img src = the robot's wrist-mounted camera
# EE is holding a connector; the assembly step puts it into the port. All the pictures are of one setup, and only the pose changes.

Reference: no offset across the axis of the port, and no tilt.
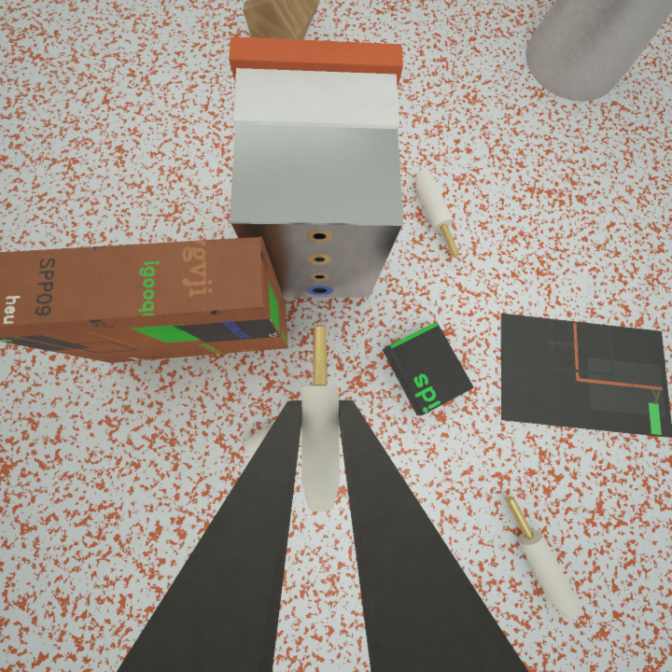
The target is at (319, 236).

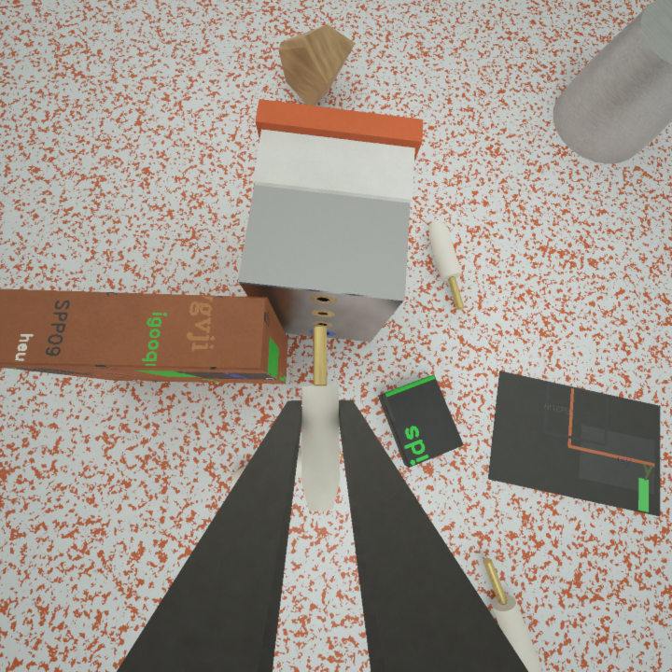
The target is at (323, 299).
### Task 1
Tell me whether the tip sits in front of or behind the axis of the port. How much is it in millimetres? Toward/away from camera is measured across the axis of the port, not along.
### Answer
in front, 7.1 mm

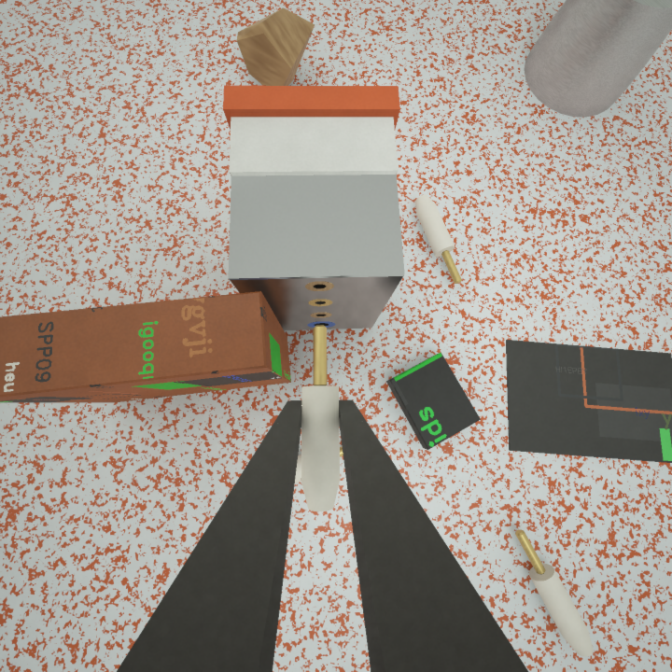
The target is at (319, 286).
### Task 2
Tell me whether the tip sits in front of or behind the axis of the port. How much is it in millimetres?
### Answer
in front, 1.7 mm

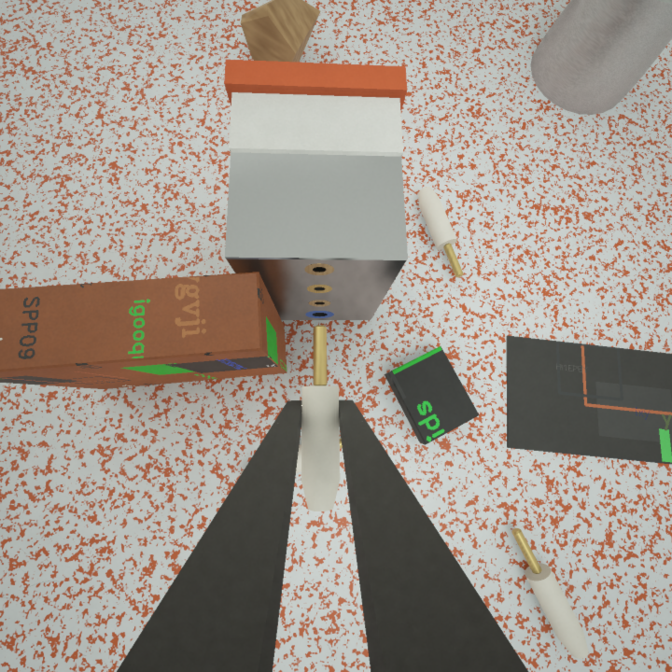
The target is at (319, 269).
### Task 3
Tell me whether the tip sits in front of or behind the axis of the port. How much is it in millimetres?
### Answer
behind, 2.6 mm

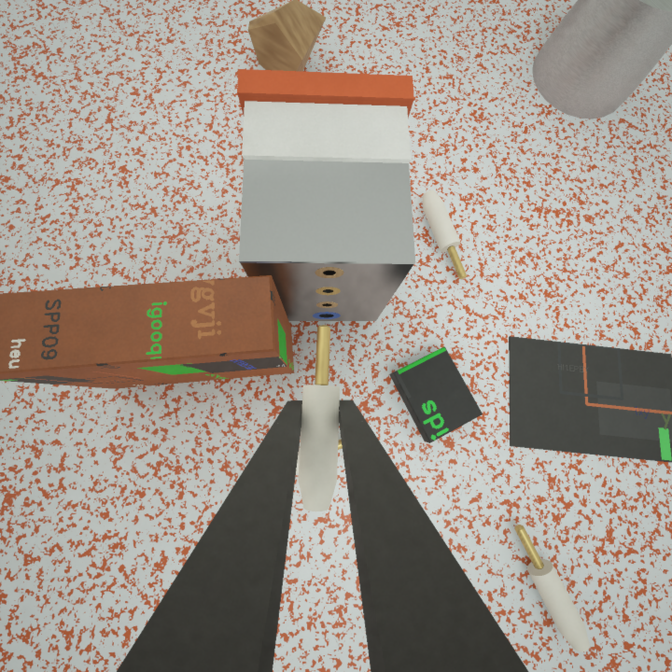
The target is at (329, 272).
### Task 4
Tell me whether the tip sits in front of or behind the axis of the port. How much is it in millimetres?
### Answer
in front, 0.2 mm

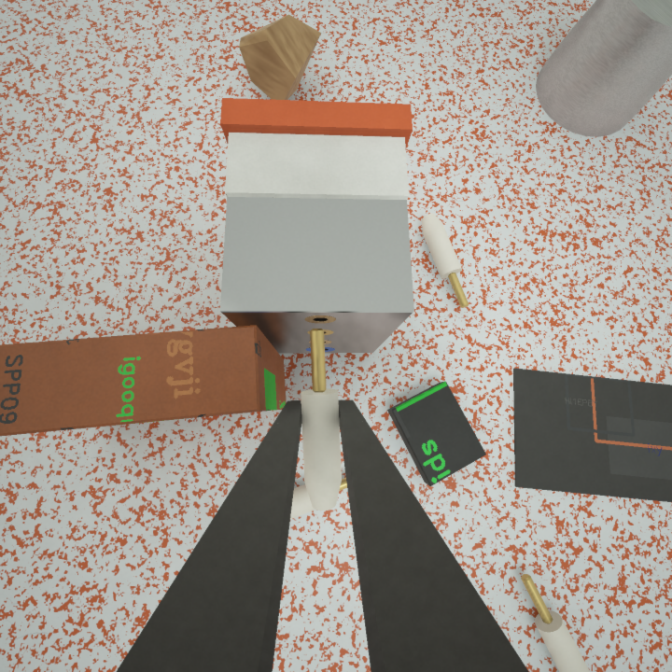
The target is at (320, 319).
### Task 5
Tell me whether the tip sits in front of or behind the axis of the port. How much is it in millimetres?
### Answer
behind, 0.1 mm

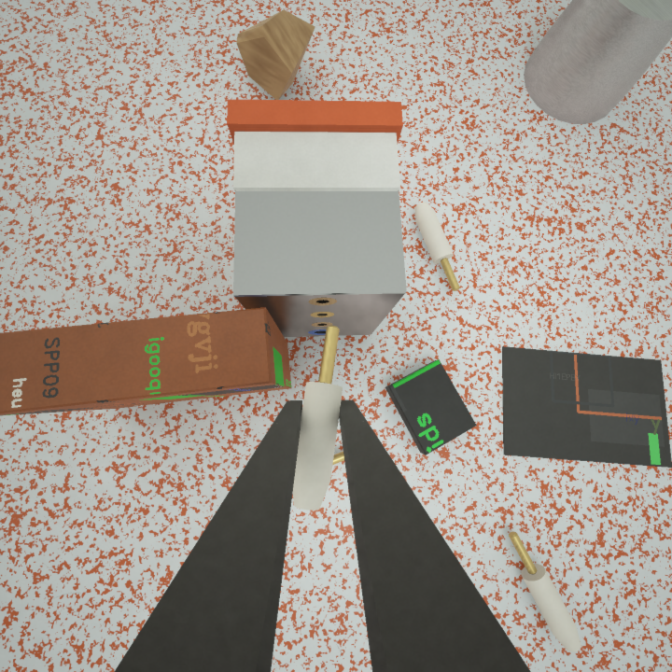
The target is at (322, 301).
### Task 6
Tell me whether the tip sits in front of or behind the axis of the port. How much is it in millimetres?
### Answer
in front, 2.7 mm

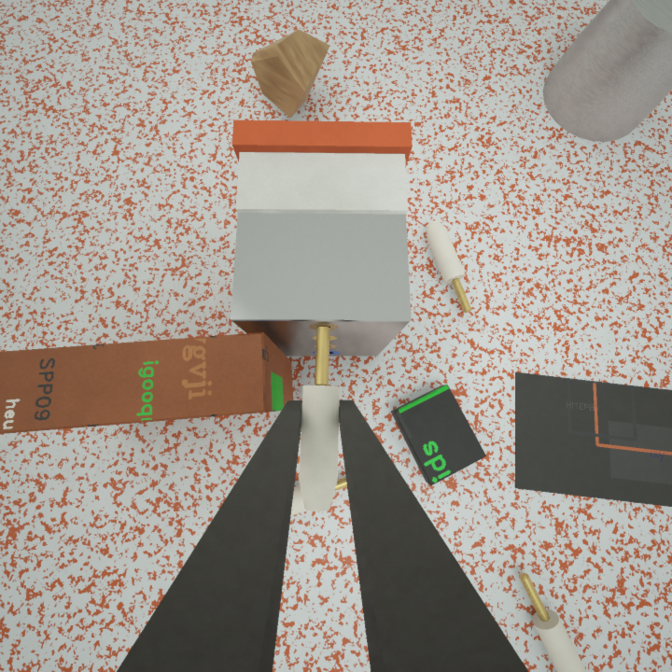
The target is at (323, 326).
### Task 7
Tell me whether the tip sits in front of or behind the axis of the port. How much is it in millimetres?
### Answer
in front, 1.8 mm
